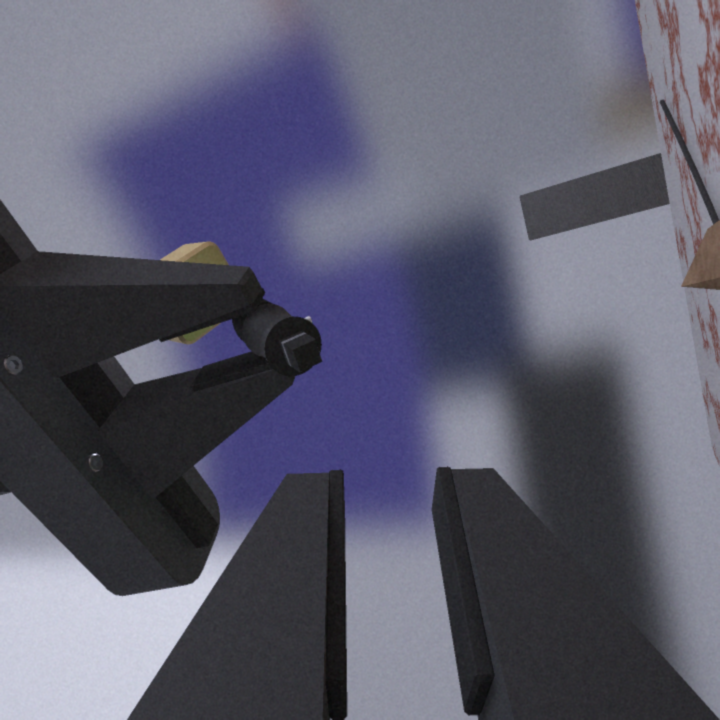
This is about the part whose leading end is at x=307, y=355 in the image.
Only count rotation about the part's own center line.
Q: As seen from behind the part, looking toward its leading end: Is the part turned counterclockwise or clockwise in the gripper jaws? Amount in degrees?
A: 8 deg counterclockwise
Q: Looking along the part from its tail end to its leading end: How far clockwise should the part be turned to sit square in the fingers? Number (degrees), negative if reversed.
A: 8
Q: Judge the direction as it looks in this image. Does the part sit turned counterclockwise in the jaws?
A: No
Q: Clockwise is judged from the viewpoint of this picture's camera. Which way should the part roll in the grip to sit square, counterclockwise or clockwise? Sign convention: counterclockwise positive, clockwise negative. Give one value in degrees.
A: 8
